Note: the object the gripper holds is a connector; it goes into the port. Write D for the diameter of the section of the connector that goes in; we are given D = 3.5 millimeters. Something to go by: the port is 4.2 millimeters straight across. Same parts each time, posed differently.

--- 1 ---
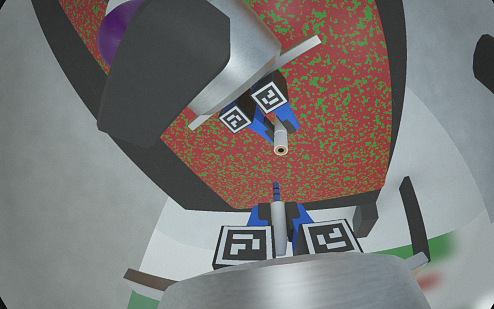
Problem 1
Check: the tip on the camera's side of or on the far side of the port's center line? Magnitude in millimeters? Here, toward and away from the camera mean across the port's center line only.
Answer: 0.9 mm to the camera's side
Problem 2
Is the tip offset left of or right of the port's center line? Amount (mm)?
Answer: 3.0 mm left
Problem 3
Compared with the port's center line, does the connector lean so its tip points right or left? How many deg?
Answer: 6° left
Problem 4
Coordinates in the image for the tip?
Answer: [275, 182]
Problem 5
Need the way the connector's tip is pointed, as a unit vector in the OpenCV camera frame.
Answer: [0.02, -0.71, 0.71]

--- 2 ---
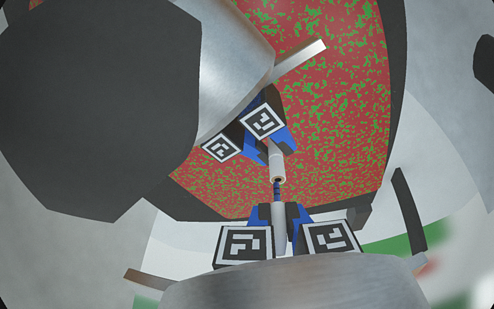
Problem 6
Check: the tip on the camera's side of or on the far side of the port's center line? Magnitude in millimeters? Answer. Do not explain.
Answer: 0.4 mm to the camera's side
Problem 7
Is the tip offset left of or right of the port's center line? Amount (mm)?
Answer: 1.2 mm left
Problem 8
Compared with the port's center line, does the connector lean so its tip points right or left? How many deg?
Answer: 0°
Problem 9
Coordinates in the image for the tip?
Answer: [276, 182]
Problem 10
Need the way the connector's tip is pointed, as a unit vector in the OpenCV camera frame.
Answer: [0.04, -0.71, 0.71]

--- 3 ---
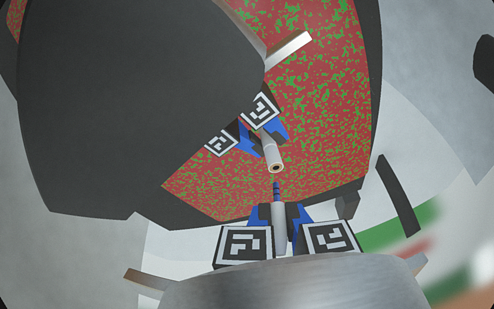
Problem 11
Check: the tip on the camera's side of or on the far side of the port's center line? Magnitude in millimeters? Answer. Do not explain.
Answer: 1.5 mm to the far side
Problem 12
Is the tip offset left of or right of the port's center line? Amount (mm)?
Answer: 2.5 mm left
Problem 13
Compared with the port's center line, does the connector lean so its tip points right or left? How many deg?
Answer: 8° right
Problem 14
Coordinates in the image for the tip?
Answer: [275, 182]
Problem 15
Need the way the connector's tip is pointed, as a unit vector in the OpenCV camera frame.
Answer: [0.02, -0.71, 0.71]

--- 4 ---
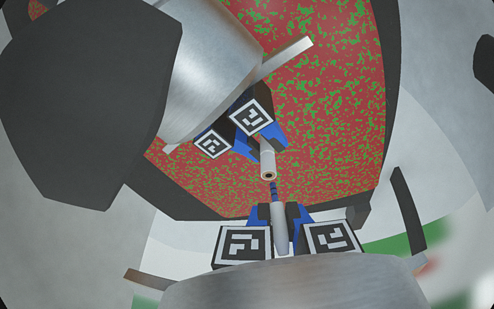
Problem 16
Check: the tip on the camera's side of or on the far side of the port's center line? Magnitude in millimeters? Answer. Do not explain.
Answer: 0.3 mm to the far side
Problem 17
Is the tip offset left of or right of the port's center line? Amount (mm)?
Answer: 1.8 mm right
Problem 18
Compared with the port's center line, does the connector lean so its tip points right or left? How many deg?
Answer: 5° left
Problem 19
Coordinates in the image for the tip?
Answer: [272, 182]
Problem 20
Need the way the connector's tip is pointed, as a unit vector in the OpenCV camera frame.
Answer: [-0.06, -0.71, 0.70]

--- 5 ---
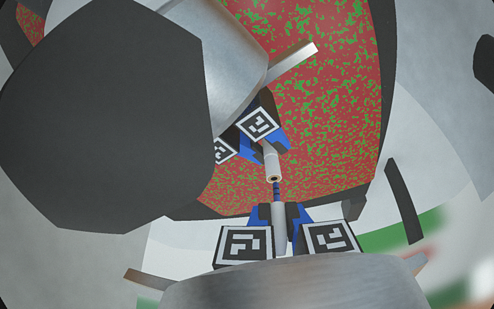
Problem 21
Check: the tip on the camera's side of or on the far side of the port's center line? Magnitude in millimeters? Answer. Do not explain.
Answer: 3.1 mm to the camera's side
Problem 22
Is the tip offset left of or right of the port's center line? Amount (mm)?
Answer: 0.5 mm right
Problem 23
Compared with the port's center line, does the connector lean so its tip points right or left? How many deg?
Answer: 3° right
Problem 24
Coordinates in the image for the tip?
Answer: [275, 182]
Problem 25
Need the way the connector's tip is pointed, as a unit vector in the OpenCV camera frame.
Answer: [0.02, -0.71, 0.71]

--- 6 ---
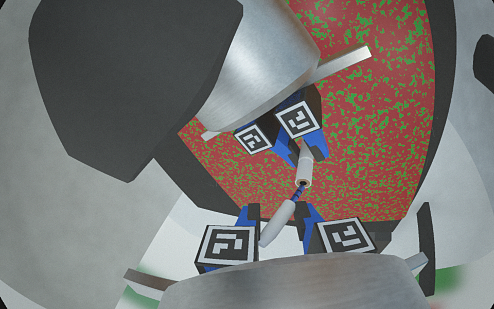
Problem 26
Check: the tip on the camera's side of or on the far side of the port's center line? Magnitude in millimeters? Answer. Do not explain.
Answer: 2.4 mm to the far side
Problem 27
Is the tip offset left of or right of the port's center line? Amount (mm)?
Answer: 0.1 mm left
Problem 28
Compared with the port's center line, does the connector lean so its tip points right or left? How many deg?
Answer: 20° right
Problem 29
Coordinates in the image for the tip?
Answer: [302, 186]
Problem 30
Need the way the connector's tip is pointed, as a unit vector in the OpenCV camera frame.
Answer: [0.61, -0.55, 0.56]

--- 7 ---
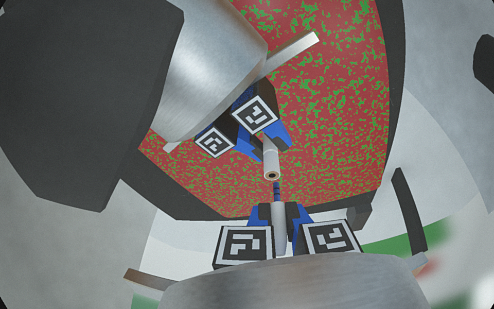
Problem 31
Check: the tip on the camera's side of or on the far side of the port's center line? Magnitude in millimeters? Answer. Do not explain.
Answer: 3.0 mm to the far side
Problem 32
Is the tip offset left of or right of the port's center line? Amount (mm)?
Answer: 1.8 mm right
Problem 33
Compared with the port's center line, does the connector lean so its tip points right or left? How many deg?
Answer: 0°
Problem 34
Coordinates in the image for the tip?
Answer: [275, 182]
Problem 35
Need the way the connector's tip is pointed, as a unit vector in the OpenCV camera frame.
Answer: [0.03, -0.71, 0.71]

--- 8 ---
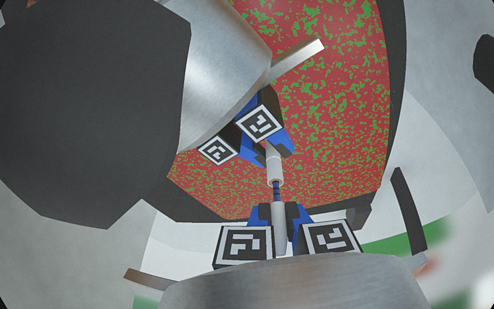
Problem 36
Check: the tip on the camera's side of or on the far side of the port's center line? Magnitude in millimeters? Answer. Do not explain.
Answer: 0.0 mm
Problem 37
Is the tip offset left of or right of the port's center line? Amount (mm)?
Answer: 0.0 mm
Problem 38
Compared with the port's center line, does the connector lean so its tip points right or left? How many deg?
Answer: 0°
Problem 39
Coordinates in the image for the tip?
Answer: [275, 182]
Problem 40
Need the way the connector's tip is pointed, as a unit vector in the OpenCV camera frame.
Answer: [0.02, -0.71, 0.71]
